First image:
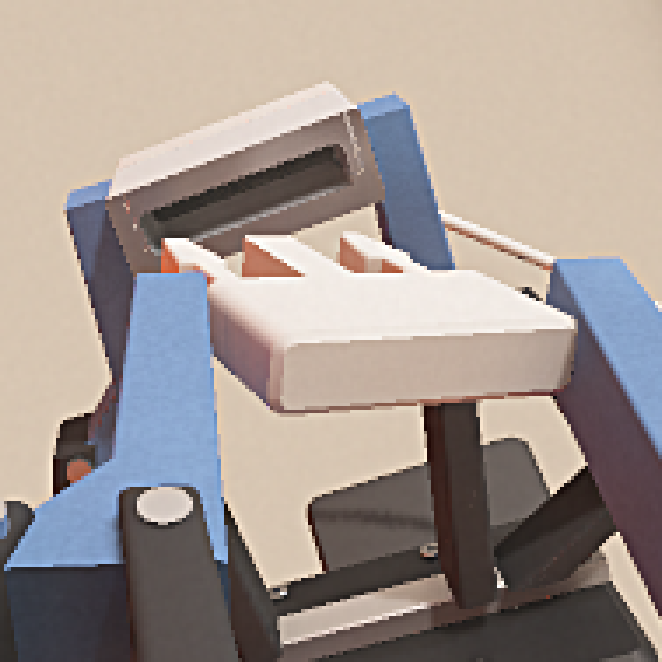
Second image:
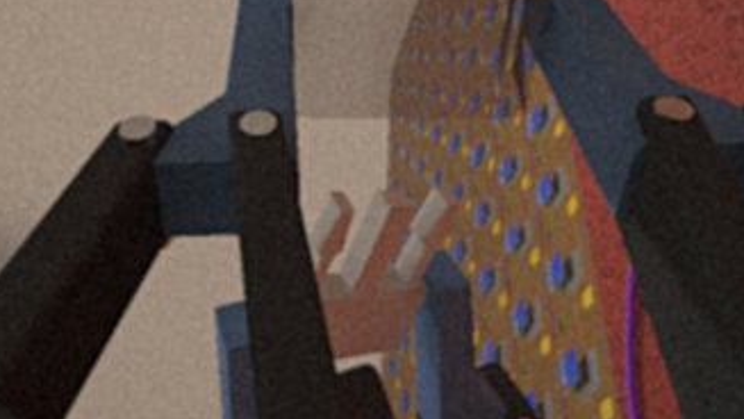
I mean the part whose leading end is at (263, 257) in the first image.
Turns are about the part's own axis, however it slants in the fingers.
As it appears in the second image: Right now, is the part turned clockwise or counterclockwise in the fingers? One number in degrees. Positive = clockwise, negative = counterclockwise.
-5
